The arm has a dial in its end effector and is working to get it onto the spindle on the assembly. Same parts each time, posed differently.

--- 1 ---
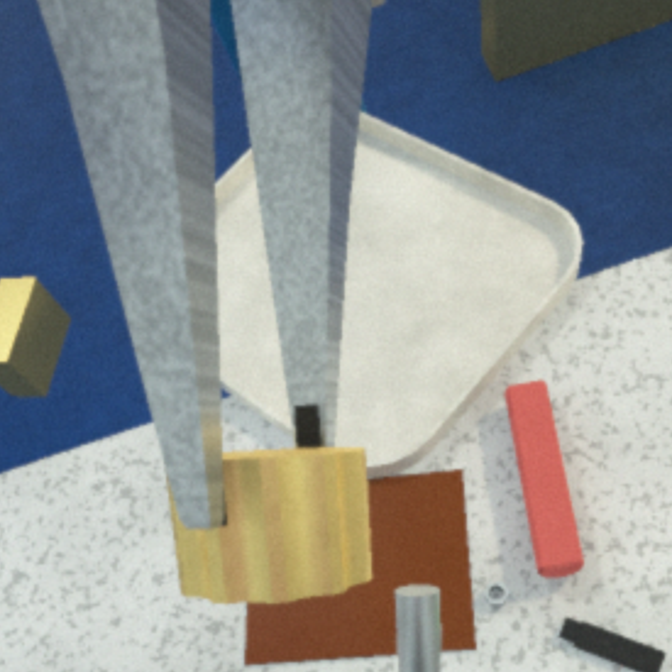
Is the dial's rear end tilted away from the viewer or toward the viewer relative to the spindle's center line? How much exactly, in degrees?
0°
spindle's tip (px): [417, 590]

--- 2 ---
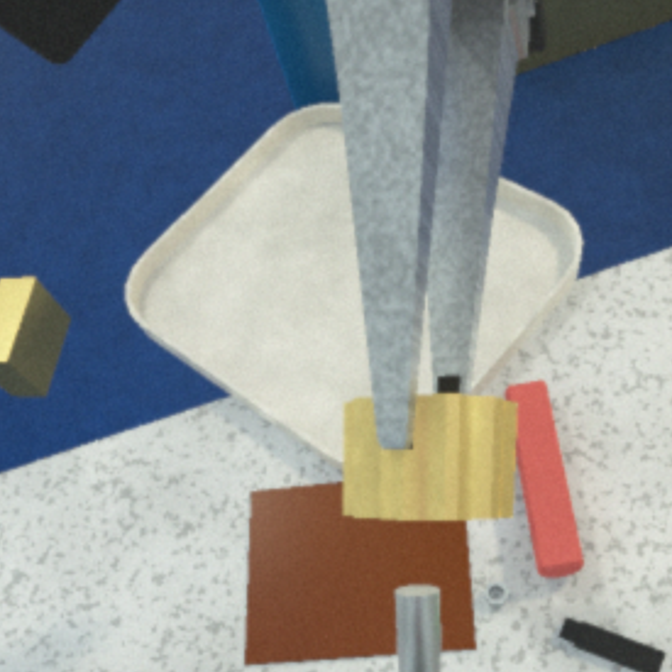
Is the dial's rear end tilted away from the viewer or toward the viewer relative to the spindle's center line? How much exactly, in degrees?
5° away
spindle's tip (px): [417, 590]

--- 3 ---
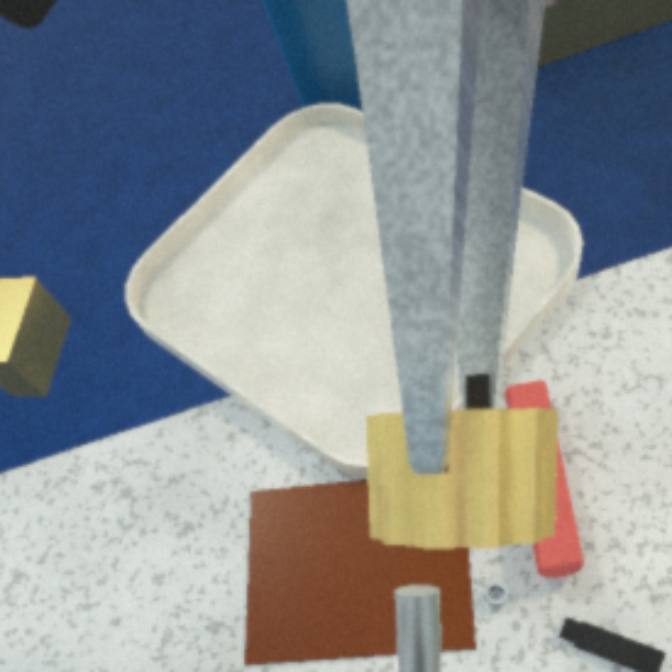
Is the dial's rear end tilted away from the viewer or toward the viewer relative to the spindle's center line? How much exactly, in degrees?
2° away
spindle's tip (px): [417, 590]

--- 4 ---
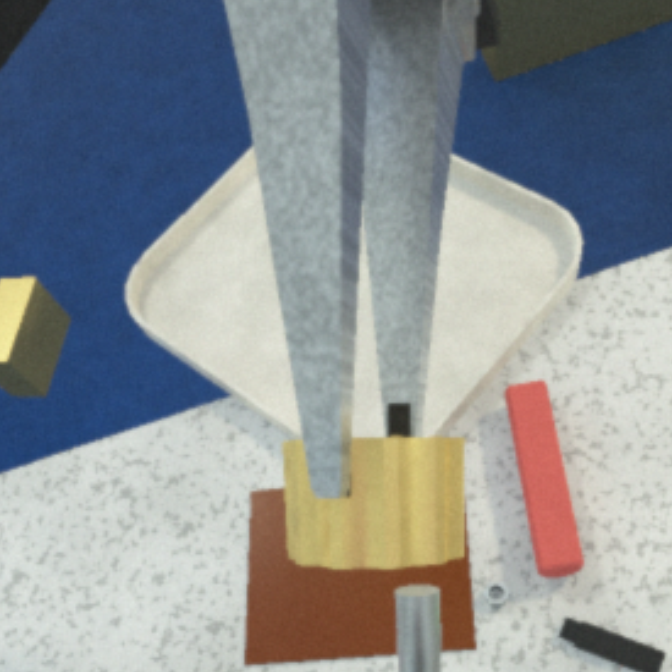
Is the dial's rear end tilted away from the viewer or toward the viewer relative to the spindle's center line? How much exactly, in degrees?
3° away
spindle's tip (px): [417, 590]

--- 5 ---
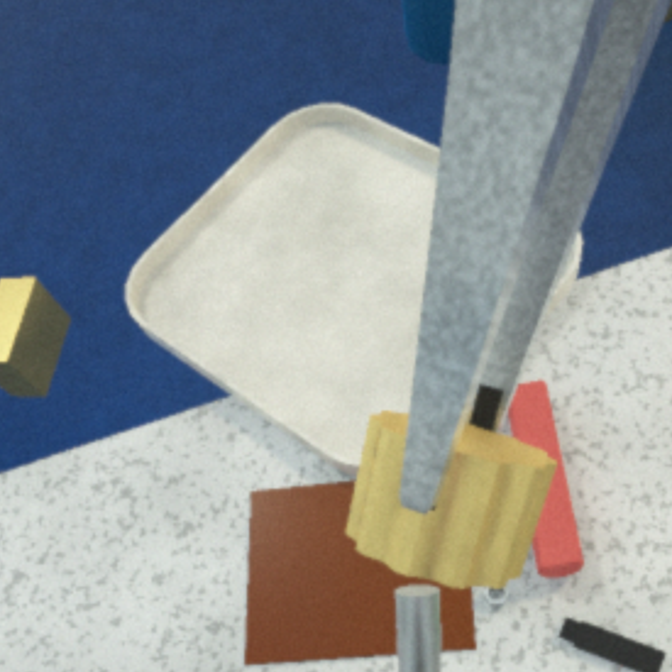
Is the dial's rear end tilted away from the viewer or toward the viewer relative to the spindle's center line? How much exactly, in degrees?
9° toward
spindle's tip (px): [417, 590]

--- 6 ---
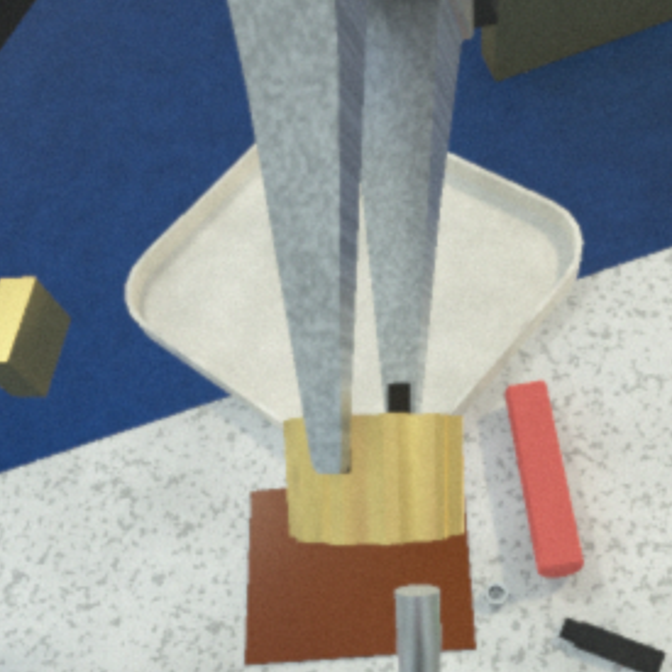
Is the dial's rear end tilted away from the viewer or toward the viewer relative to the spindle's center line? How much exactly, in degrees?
3° away
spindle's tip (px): [417, 590]

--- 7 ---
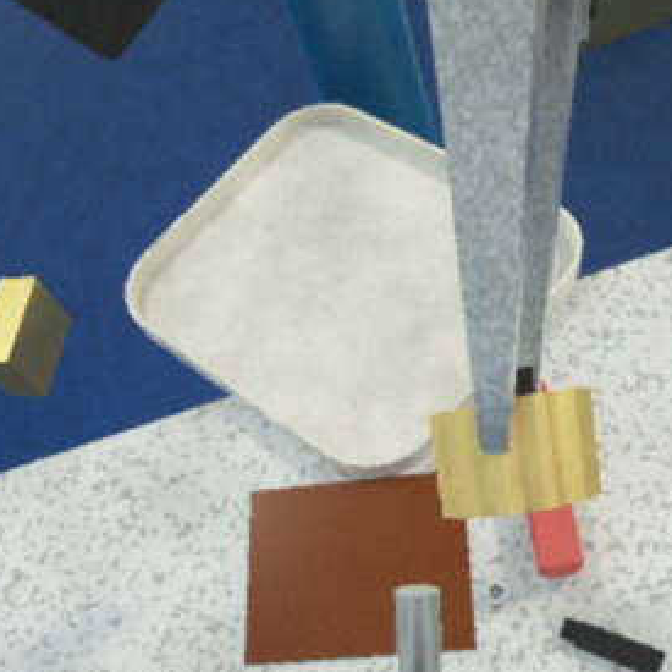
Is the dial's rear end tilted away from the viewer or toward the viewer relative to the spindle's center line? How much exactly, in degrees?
2° away
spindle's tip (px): [417, 590]
